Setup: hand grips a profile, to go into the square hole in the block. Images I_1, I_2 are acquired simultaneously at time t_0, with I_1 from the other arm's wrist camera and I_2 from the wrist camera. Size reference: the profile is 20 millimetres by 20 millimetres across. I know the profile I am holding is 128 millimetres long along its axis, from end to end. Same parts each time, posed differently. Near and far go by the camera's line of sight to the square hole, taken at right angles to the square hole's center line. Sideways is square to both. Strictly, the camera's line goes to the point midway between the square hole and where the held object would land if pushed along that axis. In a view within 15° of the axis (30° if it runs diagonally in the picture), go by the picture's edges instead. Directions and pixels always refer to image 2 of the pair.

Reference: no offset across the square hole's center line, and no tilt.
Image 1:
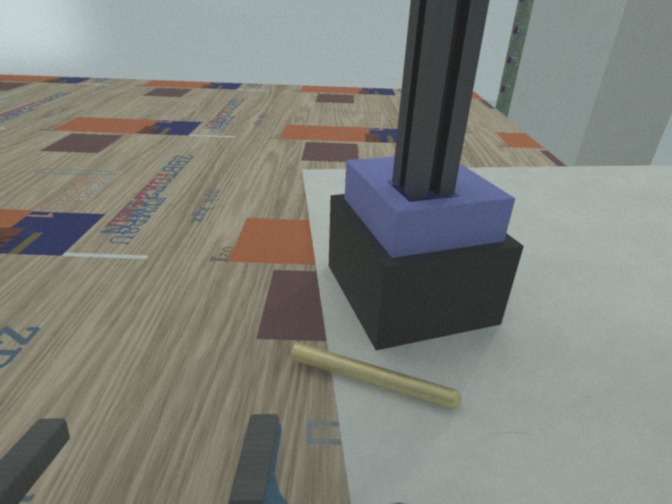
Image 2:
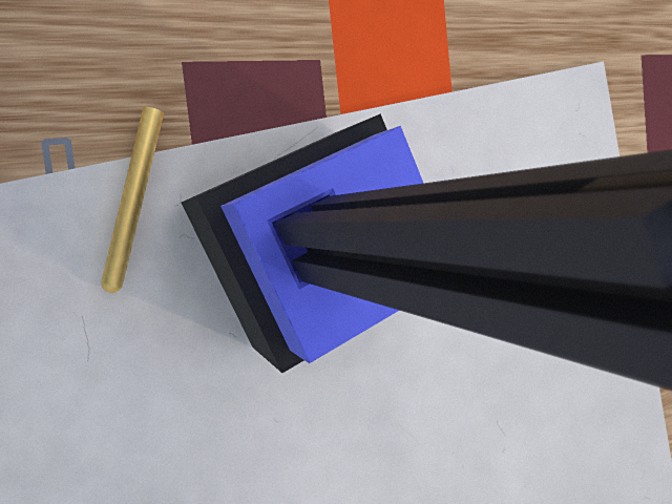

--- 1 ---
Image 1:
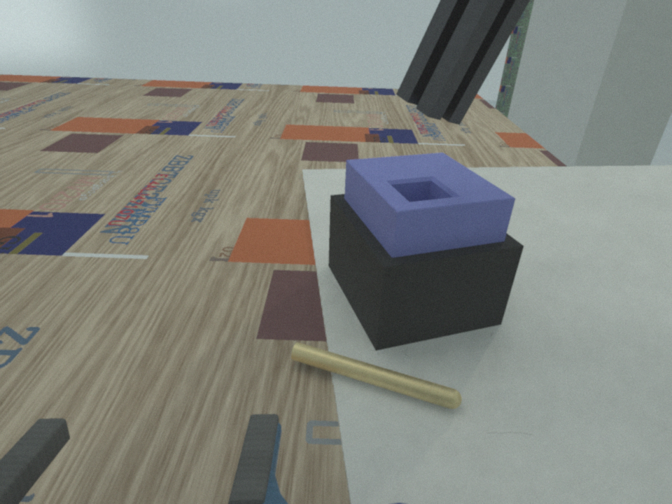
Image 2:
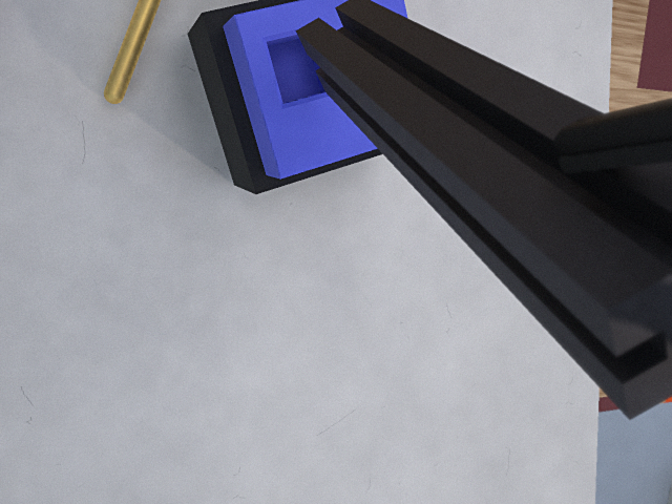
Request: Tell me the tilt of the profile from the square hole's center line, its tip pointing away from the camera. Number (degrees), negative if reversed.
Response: 10
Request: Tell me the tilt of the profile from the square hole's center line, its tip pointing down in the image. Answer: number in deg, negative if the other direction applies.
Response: -18
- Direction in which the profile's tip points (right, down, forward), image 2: [-0.28, -0.51, 0.81]
